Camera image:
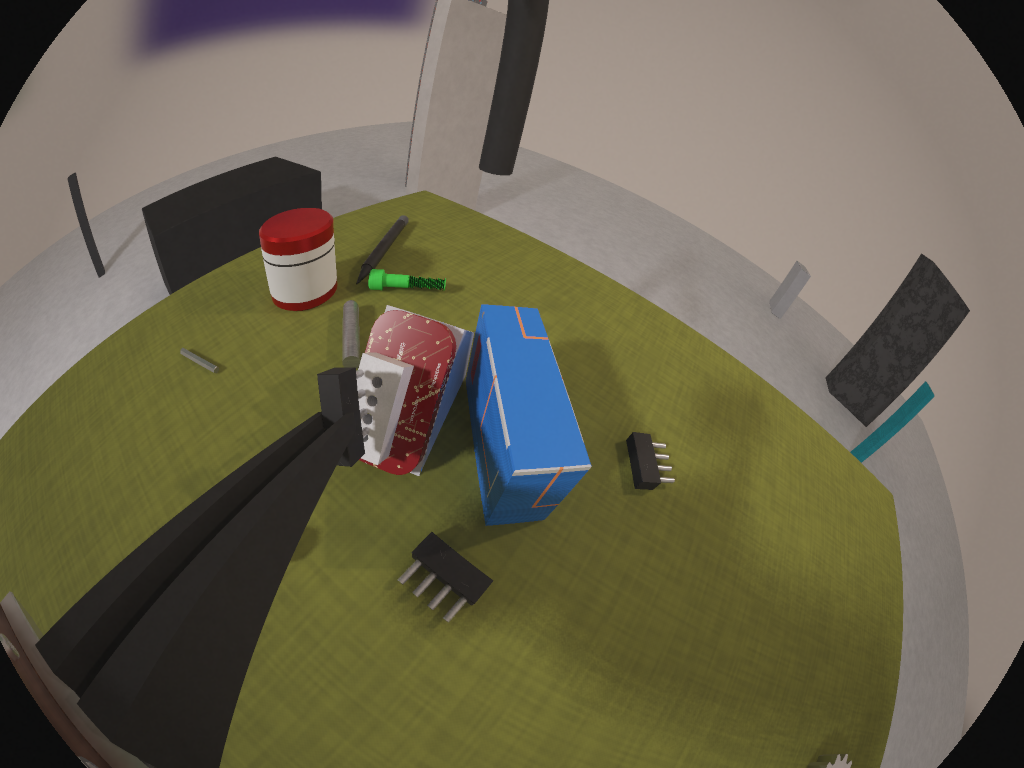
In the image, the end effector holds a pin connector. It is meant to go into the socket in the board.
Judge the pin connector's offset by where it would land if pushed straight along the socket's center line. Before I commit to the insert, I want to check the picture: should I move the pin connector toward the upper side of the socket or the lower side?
Move it toward the lower side in the picture.

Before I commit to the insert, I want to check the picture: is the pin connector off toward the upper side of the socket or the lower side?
It's off toward the upper side in the picture.

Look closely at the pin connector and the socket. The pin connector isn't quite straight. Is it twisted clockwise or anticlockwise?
anticlockwise

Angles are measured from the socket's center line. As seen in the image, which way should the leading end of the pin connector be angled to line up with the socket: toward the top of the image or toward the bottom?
bottom

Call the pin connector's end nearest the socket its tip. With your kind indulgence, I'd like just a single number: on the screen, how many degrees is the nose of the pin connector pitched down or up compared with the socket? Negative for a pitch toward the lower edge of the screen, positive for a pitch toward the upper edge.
+6.2°
